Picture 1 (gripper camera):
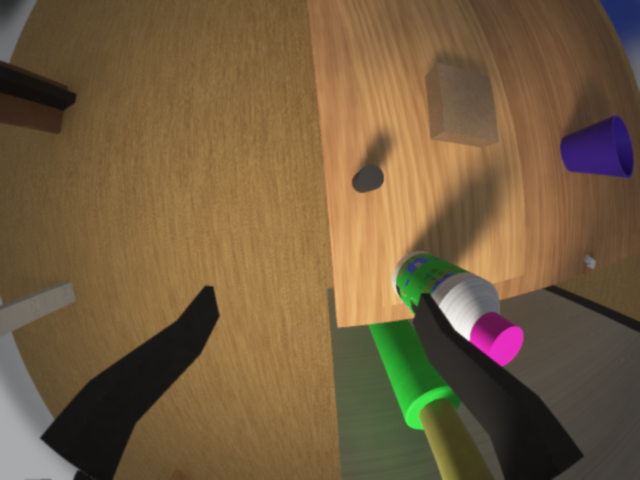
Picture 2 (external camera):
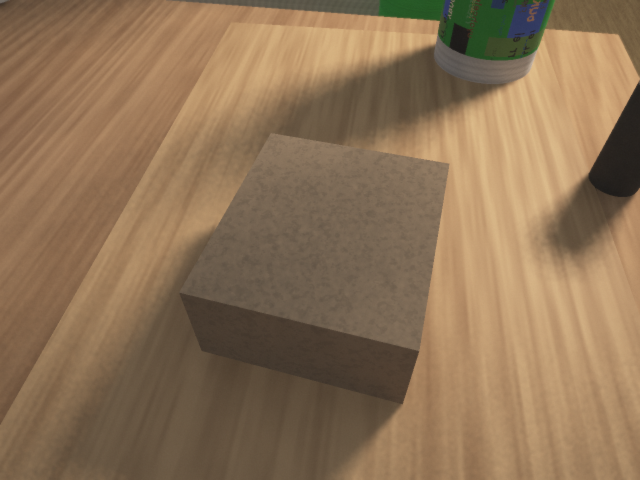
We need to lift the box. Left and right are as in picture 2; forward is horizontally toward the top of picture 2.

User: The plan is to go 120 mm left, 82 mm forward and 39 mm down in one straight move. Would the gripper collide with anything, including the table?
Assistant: Yes
